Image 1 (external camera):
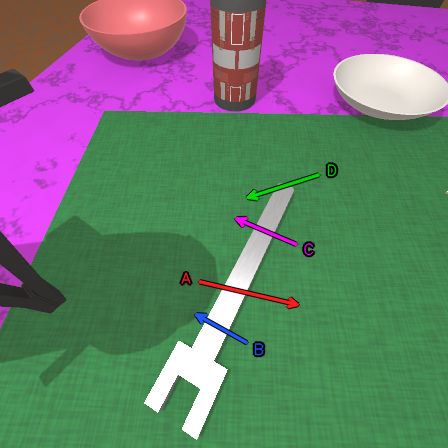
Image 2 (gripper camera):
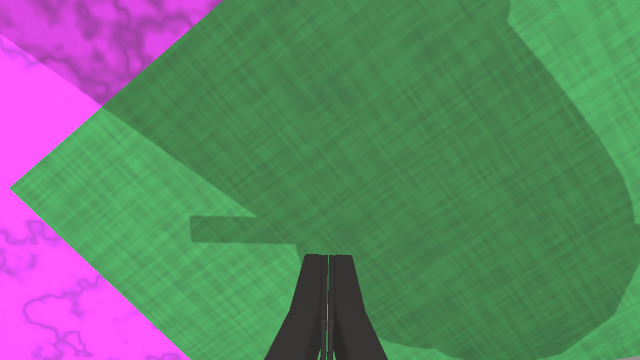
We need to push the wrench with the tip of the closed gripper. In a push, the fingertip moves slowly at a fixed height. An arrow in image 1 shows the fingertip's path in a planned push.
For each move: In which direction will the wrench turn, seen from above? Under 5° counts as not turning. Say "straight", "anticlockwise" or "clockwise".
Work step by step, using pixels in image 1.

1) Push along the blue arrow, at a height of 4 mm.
Center of mass: [236, 286]
Path: [246, 342] to [196, 314]
Looking along the push, its line passes 37 mm left of the center of mass.
Pushing on the left turns it clockwise.
Answer: clockwise
